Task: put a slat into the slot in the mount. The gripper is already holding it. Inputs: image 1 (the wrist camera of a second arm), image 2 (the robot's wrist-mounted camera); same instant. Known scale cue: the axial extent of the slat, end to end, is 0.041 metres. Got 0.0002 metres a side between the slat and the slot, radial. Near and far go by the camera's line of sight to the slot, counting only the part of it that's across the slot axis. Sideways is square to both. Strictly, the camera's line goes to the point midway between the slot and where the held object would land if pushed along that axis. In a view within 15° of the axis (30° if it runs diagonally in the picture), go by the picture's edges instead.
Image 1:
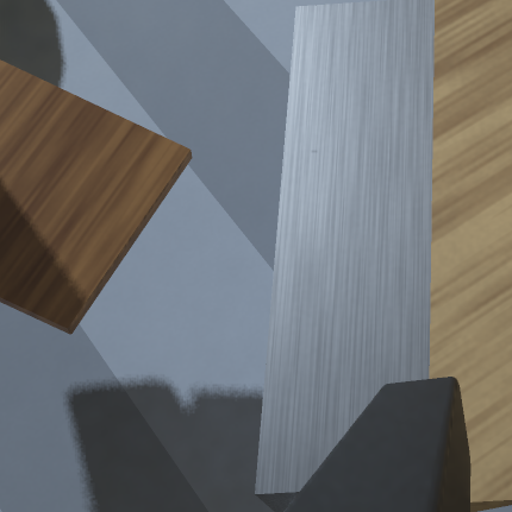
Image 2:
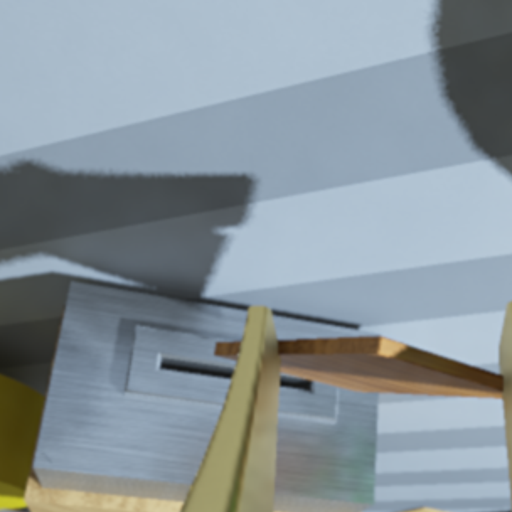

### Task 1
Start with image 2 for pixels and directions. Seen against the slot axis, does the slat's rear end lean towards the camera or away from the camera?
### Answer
Towards
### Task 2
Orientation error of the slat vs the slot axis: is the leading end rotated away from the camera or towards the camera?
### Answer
Away
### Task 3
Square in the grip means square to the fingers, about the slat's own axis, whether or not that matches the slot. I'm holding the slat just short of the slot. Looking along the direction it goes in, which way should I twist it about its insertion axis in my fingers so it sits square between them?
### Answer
Counterclockwise
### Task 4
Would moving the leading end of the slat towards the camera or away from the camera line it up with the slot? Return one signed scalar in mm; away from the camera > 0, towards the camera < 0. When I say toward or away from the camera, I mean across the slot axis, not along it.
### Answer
+3
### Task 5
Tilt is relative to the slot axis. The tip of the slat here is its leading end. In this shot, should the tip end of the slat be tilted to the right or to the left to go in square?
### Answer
It should be tilted to the right.
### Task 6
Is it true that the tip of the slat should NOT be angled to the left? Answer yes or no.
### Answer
yes
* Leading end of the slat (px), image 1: (134, 238)
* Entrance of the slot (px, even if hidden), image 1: (305, 291)
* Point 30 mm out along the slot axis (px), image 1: (89, 304)
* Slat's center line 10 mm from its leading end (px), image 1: (66, 207)
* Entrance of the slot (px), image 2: (238, 373)
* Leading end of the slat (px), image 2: (290, 368)
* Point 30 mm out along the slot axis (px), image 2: (264, 312)
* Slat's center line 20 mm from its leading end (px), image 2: (364, 369)
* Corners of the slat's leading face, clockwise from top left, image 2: (215, 342), (358, 380), (356, 391), (212, 355)
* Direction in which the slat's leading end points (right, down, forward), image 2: [-0.63, -0.03, 0.78]
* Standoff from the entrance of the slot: 22 mm
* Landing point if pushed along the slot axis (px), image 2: (267, 406)
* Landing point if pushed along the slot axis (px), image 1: (297, 228)
